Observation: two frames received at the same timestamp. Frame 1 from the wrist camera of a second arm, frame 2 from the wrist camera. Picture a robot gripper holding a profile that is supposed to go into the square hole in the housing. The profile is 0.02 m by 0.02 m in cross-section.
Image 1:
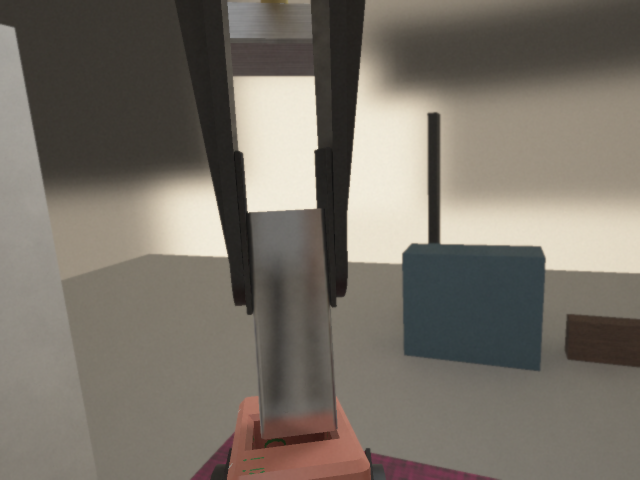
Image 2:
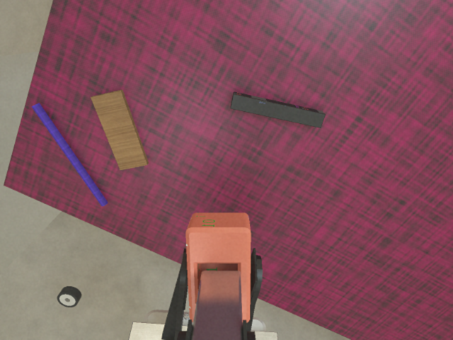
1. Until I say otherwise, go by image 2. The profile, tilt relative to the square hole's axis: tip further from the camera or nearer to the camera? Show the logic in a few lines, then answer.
Tip at (221, 287)
30 mm back along its center line: (218, 333)
If it were straight, that would be at (218, 330)
The difference has a component of 3.0 px further from the camera
At about 2.01 px/mm, that's 3.0 / 2.01 = 1.5 mm
Its tail end leans asin(1.5 / 30) = 3° that way, so its tip points nearer to the camera
Answer: nearer
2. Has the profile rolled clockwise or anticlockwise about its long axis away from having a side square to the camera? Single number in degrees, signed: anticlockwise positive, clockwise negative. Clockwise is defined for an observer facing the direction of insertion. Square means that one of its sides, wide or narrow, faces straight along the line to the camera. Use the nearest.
4
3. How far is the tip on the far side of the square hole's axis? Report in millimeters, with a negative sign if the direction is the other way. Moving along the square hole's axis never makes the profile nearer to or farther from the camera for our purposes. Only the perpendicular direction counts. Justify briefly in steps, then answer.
Image 2: tip at (221, 287), square hole at (217, 283)
Image 1: tip at (297, 418), square hole at (290, 425)
Let g be the gap along the axis, d the offset away from image 2's camera, and s the offset to the right in image 2
s ≈ 2.1 mm
In image 2 it looks 1.9 mm out along the axis: 0.55 g + 0.83 d - 0.01 s = 1.9
In image 1 it looks 1.7 mm out along the axis: 0.93 g - 0.37 d - 0.02 s = 1.7
Solving: g = 2.2 mm, d = 0.8 mm
Answer: 0.8
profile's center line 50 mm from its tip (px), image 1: (285, 239)
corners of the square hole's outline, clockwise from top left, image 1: (253, 416), (322, 407), (333, 436), (251, 447)
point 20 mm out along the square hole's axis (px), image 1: (285, 354)
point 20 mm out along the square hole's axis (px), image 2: (215, 308)
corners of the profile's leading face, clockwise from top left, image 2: (201, 270), (240, 270), (240, 303), (202, 303)
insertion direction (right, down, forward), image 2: [0.01, -0.24, 0.97]
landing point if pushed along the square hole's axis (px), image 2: (221, 285)
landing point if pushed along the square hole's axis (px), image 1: (297, 426)
